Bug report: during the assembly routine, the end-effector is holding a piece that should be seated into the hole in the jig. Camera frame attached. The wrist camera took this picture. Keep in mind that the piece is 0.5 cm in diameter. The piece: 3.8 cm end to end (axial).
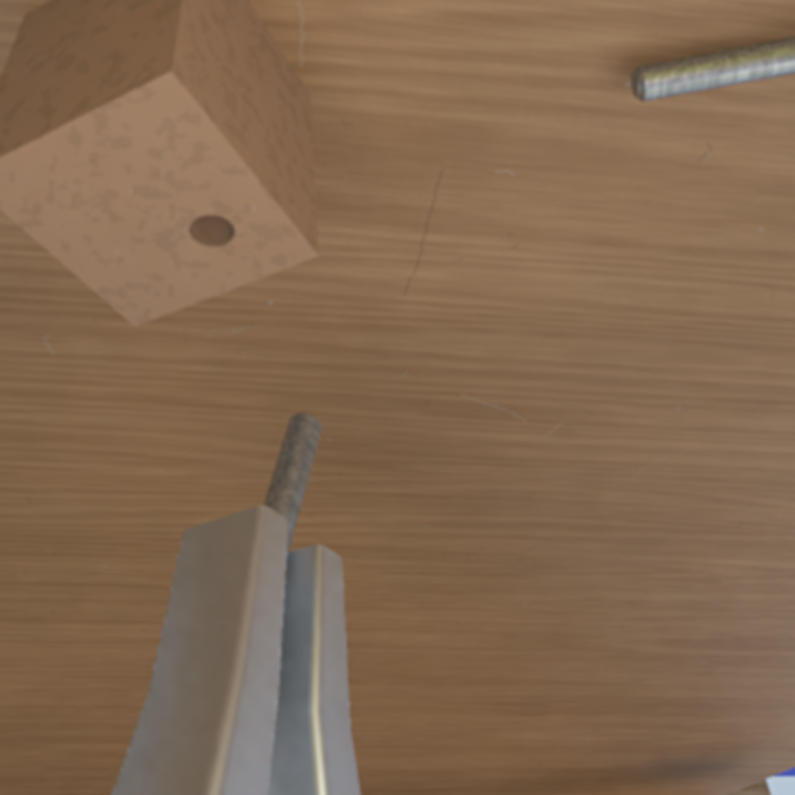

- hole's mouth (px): (212, 231)
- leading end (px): (306, 419)
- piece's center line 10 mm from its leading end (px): (289, 479)
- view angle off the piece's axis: 58 deg
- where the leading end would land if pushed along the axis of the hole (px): (306, 410)
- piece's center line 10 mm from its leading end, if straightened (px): (309, 482)
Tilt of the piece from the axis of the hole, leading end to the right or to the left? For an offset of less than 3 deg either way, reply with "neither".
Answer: right
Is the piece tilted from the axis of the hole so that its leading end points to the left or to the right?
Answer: right
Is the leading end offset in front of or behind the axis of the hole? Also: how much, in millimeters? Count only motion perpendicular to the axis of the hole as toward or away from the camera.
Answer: behind, 38.3 mm
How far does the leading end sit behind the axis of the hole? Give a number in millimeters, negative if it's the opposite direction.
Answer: 38.3
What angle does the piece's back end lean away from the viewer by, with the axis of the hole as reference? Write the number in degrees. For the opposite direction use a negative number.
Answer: -1
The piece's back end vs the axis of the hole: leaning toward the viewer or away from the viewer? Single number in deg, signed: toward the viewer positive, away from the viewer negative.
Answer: 1
